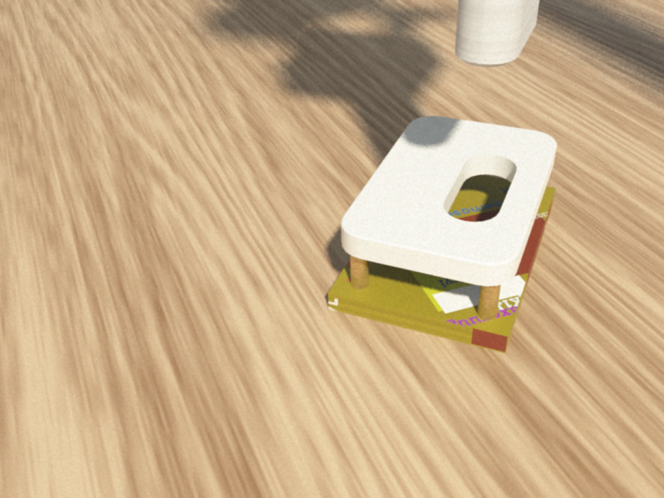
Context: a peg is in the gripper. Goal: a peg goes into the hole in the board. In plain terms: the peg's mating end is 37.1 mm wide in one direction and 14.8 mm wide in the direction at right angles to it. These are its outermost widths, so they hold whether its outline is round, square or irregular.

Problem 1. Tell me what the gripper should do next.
It's lined up and straight, so slide it straight in.
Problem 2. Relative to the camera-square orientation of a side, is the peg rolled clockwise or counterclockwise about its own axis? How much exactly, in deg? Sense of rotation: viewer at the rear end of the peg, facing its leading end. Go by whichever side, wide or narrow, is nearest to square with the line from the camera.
10° clockwise
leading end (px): (496, 40)
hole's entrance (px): (481, 185)
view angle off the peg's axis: 70°
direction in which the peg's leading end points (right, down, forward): [0.03, 0.81, 0.59]
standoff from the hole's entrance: 41.5 mm
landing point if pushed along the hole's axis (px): (481, 185)
